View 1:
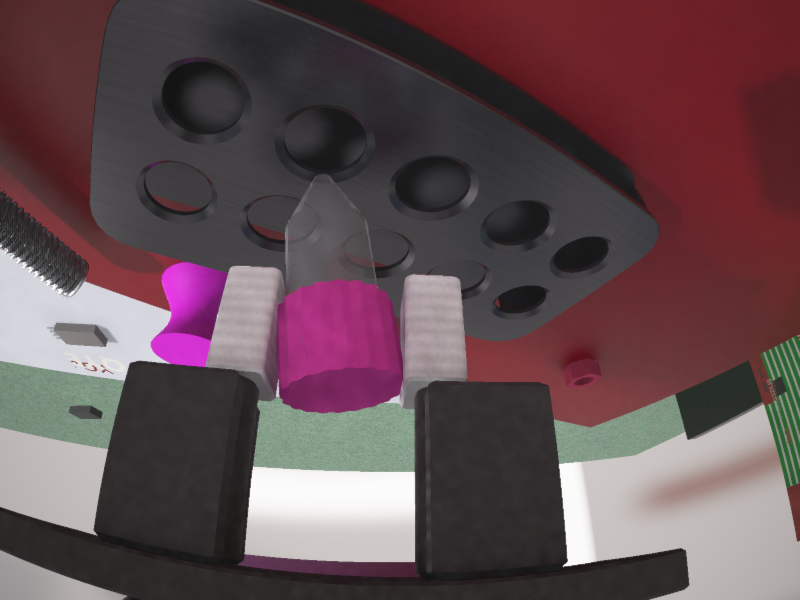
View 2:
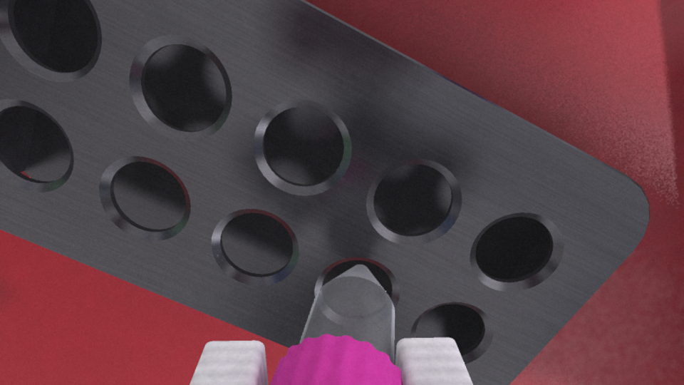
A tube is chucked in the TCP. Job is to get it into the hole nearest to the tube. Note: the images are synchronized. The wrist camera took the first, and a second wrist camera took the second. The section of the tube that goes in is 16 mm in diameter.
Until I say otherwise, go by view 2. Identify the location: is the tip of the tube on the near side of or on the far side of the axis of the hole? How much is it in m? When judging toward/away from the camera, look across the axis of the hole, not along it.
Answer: near side, 0.008 m
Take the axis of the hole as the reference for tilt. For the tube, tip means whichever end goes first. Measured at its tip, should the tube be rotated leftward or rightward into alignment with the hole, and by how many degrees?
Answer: Leftward, 6°
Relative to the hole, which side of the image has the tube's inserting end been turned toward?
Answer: Right
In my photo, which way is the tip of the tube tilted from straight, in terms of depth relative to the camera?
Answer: Away from the camera
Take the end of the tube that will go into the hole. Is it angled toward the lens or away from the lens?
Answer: Away from the lens
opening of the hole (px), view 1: (324, 146)
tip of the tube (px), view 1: (322, 181)
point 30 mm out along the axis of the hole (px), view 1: (314, 262)
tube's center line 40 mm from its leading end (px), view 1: (338, 352)
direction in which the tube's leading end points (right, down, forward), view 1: [-0.16, -0.85, 0.51]
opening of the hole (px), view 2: (356, 294)
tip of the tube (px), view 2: (360, 271)
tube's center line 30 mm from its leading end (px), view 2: (342, 375)
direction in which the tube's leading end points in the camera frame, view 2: [0.15, -0.34, 0.93]
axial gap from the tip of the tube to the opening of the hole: 0.002 m
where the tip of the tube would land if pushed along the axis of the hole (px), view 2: (360, 266)
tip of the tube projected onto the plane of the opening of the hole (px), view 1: (323, 174)
